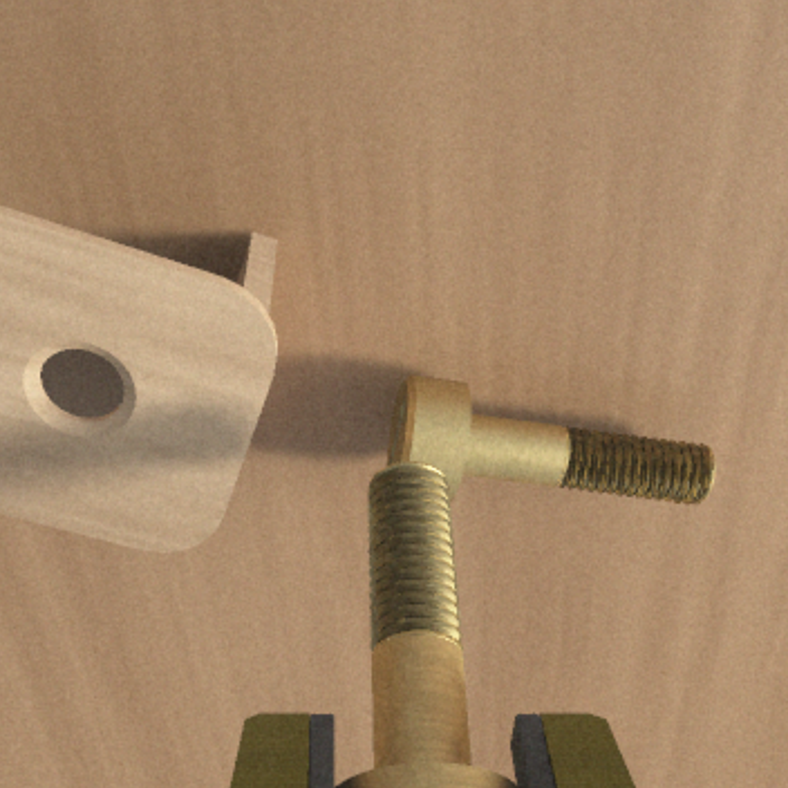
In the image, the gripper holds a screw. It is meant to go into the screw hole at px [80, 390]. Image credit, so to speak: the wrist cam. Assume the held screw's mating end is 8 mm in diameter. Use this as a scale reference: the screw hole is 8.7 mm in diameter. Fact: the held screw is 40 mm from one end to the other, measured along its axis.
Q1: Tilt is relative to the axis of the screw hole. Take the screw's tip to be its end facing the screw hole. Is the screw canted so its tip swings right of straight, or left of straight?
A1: Left
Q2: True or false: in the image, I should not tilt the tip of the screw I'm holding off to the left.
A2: True
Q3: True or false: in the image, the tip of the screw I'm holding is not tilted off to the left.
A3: False
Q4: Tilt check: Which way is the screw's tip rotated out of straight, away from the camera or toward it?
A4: The tip is rotated 13° toward the camera.
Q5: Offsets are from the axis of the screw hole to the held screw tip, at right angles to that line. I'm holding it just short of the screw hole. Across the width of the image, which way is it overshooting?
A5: To the right.
